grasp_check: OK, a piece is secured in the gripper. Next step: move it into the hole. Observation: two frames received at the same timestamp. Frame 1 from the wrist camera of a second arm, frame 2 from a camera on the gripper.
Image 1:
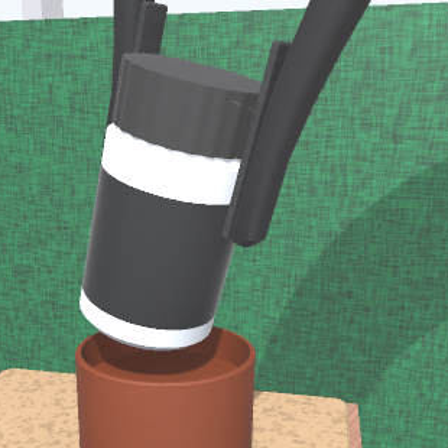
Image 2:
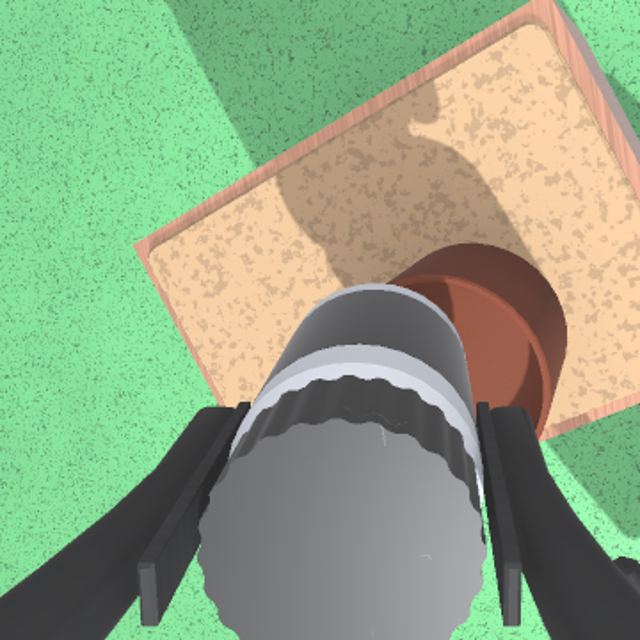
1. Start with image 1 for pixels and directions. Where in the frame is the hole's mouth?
(165, 348)
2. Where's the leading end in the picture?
(145, 318)
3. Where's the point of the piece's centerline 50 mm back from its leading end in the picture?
(192, 99)
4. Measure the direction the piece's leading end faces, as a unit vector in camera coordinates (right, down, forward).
[-0.21, 0.85, 0.49]
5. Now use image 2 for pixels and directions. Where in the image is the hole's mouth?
(437, 384)
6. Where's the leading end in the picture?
(377, 366)
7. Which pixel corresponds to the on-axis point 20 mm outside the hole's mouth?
(403, 431)
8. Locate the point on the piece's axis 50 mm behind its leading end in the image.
(347, 527)
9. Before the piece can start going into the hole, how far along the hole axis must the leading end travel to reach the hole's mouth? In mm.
3.9 mm
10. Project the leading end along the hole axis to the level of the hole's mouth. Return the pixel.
(384, 359)
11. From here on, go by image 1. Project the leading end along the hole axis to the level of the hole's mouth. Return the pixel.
(145, 334)
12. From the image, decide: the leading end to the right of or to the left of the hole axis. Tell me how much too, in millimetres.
left, 4.7 mm
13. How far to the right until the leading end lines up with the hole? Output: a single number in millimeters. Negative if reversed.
+4.7
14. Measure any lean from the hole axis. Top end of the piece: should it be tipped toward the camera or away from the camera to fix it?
away
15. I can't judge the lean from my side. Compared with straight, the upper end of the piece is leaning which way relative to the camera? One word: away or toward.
toward
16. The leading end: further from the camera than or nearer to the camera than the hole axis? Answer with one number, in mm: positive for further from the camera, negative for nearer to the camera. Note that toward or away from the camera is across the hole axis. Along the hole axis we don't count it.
+9.5
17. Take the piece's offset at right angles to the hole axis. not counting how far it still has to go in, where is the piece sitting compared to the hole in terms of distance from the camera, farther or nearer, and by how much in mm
farther, 9.5 mm
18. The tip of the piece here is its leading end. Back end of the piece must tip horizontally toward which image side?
Left
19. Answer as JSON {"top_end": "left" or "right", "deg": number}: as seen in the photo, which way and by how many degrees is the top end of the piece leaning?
{"top_end": "right", "deg": 11}
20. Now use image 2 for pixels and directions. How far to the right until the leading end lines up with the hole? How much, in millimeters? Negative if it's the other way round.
+10.0
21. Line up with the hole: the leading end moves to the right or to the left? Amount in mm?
right, 10.0 mm
